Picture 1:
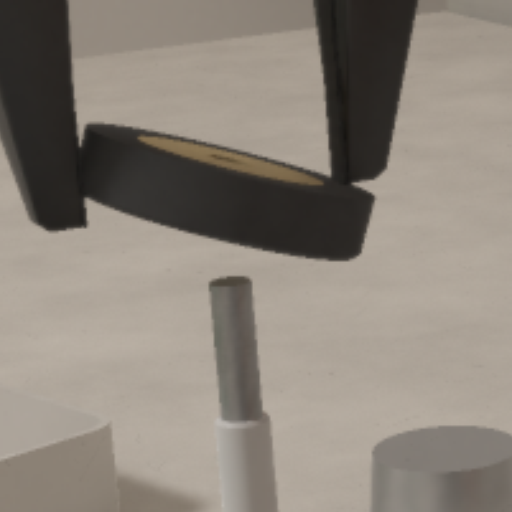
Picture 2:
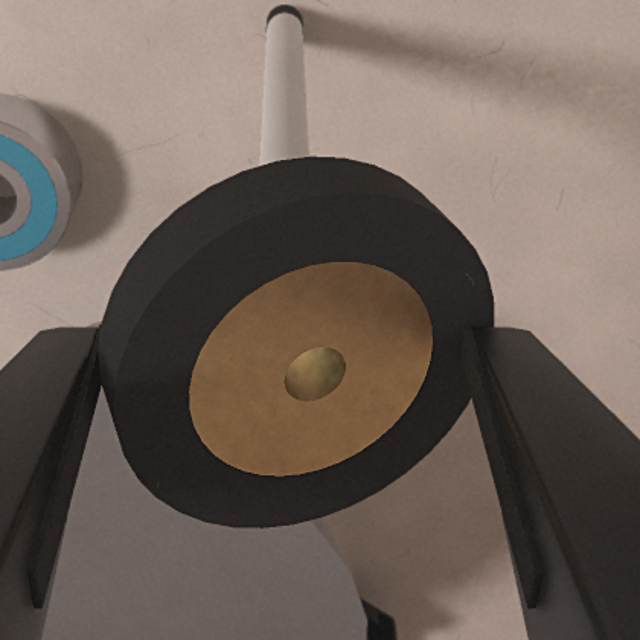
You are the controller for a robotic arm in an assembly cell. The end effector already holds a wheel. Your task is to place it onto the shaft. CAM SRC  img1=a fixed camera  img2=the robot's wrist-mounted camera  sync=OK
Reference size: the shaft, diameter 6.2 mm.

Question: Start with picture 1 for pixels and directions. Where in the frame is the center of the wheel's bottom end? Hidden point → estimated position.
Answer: [215, 222]
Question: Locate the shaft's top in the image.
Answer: [230, 281]
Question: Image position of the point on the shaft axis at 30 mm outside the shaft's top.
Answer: [211, 76]
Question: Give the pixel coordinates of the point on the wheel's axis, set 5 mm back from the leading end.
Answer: [223, 189]
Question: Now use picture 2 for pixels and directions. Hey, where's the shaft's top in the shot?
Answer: [284, 319]
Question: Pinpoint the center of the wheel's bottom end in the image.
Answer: [285, 326]
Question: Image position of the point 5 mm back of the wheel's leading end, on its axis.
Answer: [301, 351]
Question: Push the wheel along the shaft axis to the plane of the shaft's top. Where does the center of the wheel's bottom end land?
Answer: [285, 289]
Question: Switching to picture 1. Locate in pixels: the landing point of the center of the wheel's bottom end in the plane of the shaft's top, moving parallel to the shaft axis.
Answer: [219, 275]
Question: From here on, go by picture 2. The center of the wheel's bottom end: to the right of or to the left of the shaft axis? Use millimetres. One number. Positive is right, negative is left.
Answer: 0
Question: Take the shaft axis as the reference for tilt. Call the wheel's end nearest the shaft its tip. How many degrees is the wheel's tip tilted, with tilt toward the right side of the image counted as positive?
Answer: -20°
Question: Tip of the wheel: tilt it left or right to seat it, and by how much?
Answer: Right by 20°
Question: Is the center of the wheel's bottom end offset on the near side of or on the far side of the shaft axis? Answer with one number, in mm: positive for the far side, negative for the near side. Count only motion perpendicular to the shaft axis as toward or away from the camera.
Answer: -4
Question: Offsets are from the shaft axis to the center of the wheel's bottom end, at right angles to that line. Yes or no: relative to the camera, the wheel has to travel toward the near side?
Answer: No
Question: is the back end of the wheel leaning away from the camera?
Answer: yes
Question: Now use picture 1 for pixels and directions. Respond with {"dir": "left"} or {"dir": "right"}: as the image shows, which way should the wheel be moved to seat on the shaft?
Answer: {"dir": "right"}
